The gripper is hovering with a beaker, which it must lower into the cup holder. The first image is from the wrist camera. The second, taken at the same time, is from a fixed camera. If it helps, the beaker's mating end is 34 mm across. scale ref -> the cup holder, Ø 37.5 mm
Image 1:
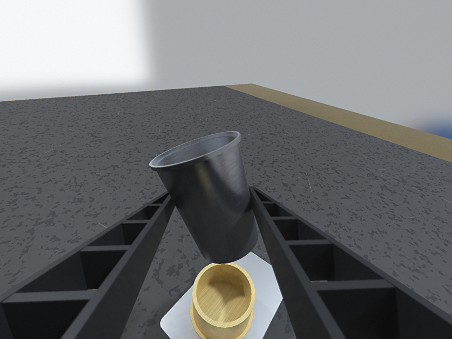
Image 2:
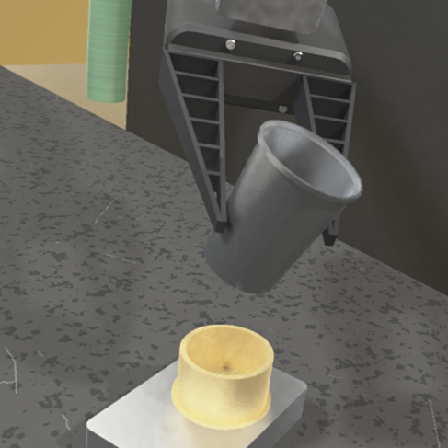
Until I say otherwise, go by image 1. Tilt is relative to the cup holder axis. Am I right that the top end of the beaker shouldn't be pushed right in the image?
No
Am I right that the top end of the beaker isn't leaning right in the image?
Yes
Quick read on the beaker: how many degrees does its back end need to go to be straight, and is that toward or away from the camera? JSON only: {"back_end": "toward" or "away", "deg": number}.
{"back_end": "toward", "deg": 10}
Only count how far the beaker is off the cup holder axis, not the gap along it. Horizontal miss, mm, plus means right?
-0.8 mm
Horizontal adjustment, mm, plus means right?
0.8 mm
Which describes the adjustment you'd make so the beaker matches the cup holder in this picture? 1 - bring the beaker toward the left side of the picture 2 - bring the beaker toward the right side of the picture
2
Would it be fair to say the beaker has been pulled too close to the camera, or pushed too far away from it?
pushed
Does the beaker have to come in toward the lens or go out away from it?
in
